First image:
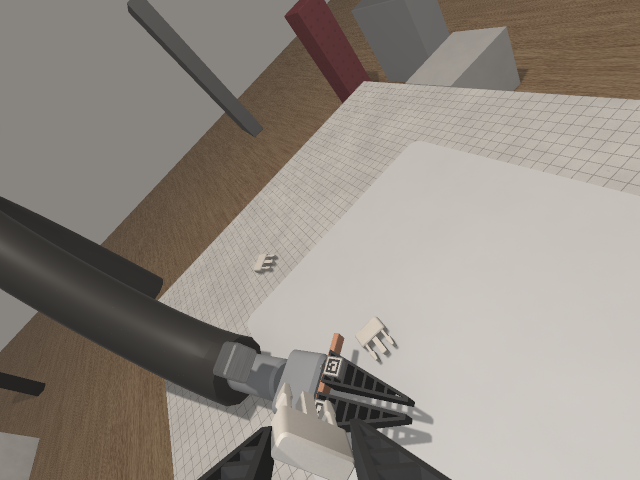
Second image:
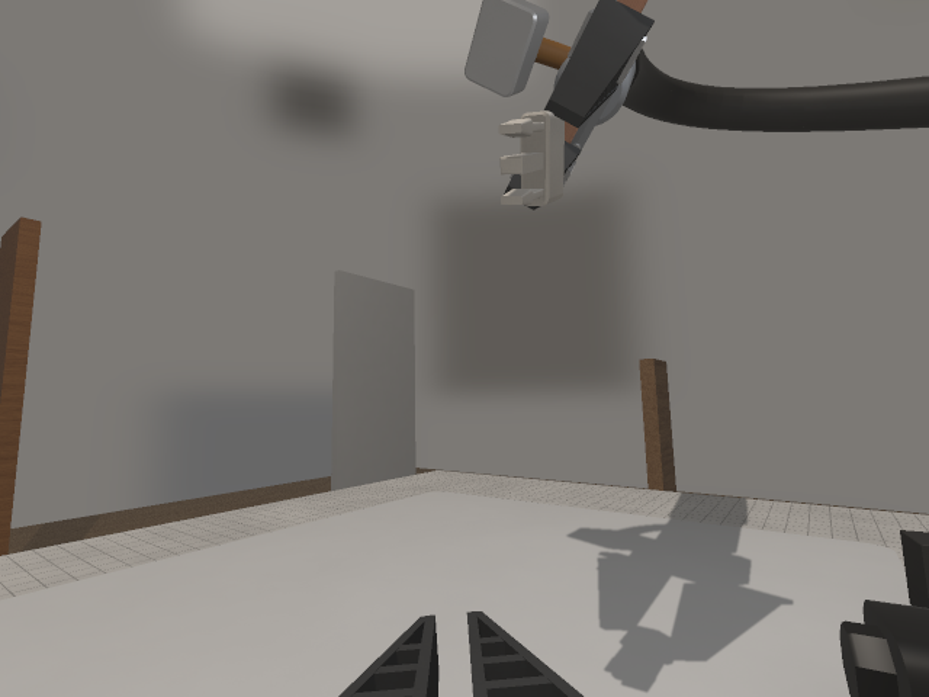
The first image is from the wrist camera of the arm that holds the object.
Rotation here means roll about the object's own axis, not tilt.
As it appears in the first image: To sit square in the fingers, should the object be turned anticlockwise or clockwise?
Anticlockwise
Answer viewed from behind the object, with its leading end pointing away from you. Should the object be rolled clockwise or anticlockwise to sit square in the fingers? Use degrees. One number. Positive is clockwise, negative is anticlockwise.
-32
